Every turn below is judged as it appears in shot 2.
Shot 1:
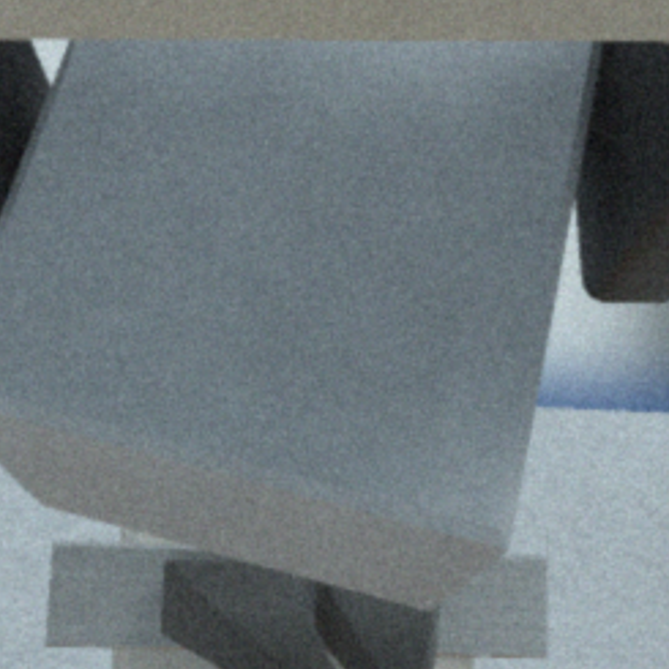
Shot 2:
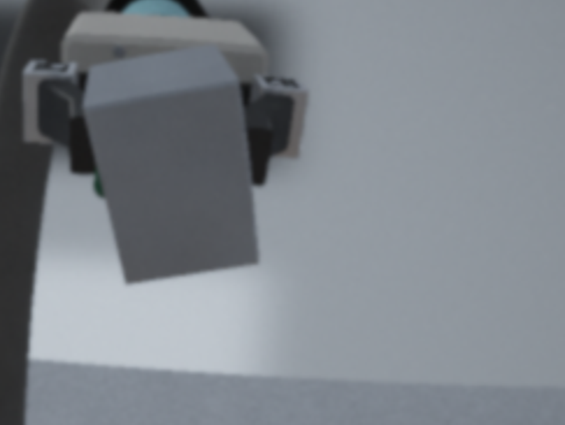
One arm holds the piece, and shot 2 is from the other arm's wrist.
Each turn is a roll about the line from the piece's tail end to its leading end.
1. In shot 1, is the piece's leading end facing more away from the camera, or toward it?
Away
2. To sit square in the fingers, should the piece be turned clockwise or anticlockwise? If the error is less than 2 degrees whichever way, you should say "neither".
Clockwise
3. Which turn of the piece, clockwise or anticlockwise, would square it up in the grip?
Clockwise
